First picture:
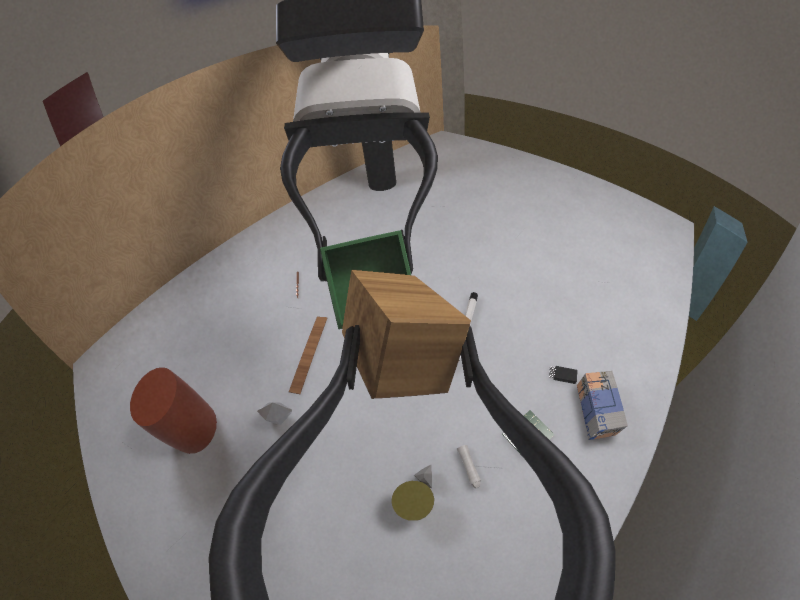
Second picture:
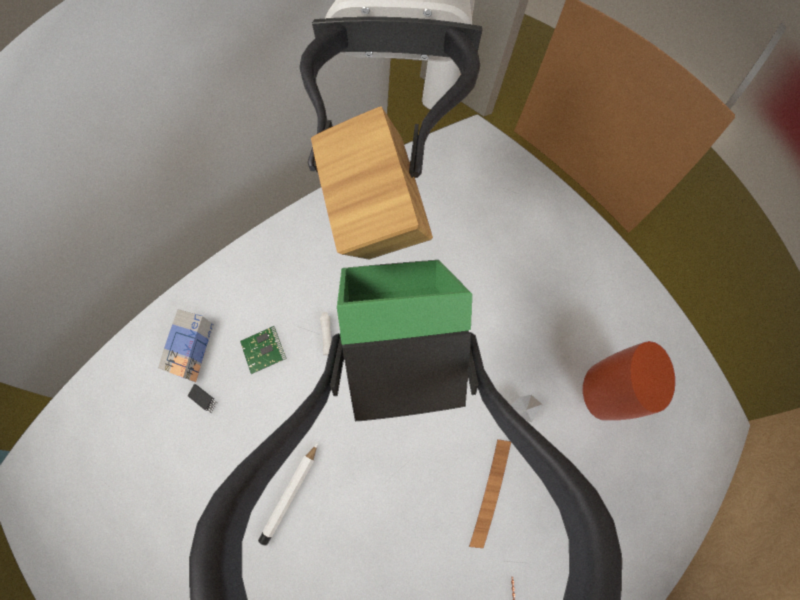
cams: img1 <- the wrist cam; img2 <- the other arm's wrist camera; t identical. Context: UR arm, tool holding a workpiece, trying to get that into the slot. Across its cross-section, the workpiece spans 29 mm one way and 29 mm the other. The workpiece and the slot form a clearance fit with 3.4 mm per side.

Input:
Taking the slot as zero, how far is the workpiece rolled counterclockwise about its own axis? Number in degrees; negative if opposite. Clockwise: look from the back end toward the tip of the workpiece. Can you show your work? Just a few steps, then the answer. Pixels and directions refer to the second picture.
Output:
Across its tip, its midline runs from [356, 257] to [424, 235]
Matched to the slot, that would run from [353, 255] to [425, 237]
So it's rolled about 20° clockwise
Answer: -20
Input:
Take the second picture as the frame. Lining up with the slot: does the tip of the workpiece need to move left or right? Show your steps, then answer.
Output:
Tip at [389, 246], slot at [397, 277]
Gap along the axis ≈ 8.6 mm
Pushed straight in, it lands at [391, 268]
Its miss has a component of 5.6 px left
Scale that way ≈ 2.81 px/mm
Offset = 5.6 / 2.81 = 2.0 mm
Answer: right
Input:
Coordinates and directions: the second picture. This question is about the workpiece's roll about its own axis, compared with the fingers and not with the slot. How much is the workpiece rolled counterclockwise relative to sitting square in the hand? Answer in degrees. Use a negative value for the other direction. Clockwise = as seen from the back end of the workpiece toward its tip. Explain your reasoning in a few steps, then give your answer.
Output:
Across its tip, its midline runs from [356, 257] to [424, 235]
Square in the fingers, that would run from [354, 256] to [425, 236]
So it's rolled about 14° clockwise
Answer: -14
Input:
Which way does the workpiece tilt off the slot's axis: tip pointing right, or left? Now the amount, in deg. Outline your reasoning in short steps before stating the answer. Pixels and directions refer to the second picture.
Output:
Tip at [389, 246]
30 mm back along its center line: [369, 173]
If it were straight, that would be at [384, 163]
The difference has a component of 16.8 px left
At about 2.73 px/mm, that's 16.8 / 2.73 = 6.2 mm
Its back end leans asin(6.2 / 30) = 12° that way, so its tip points right
Answer: right, 12 degrees
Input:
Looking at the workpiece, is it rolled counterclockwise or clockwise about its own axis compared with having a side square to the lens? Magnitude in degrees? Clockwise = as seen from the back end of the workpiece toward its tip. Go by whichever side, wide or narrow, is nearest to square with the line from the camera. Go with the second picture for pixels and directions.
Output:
clockwise, 15 degrees
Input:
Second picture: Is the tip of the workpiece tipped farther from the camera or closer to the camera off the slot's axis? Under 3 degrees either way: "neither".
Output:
closer
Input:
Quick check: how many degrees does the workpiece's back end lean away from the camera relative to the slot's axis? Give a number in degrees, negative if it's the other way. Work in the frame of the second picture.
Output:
23
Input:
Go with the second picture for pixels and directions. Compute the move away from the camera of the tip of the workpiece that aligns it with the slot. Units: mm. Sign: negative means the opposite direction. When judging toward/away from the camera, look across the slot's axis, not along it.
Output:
-11.5
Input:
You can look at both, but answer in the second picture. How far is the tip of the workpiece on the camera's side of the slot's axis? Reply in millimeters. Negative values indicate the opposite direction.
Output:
-11.5
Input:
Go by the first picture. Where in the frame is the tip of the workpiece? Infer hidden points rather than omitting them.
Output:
[377, 303]
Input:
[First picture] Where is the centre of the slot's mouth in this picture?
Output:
[369, 279]
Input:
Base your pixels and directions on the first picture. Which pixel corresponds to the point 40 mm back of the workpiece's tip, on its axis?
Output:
[412, 348]
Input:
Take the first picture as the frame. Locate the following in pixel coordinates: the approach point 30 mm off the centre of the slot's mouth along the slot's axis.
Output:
[371, 275]
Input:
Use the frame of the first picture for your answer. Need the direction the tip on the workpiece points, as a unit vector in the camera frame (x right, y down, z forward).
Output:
[-0.35, -0.37, 0.86]
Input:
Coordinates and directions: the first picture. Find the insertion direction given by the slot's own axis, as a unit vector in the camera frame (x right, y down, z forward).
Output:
[-0.12, -0.02, 0.99]
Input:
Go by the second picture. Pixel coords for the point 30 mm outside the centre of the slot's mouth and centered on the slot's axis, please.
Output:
[392, 188]
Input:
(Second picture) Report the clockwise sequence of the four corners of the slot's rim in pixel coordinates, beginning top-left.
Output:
[345, 268], [435, 260], [464, 290], [343, 302]
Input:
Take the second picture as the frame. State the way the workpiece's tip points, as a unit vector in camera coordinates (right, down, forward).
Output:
[0.26, 0.96, -0.02]
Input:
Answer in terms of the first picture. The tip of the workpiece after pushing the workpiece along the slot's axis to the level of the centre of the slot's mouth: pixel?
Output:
[376, 302]
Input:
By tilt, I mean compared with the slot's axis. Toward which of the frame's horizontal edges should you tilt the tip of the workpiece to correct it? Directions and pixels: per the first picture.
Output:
Toward the bottom edge
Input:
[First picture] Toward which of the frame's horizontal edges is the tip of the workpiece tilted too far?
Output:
Toward the top edge
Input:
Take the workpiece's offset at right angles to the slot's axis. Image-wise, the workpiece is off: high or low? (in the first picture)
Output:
Low
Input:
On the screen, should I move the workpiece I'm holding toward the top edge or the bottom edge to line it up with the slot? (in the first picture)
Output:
top
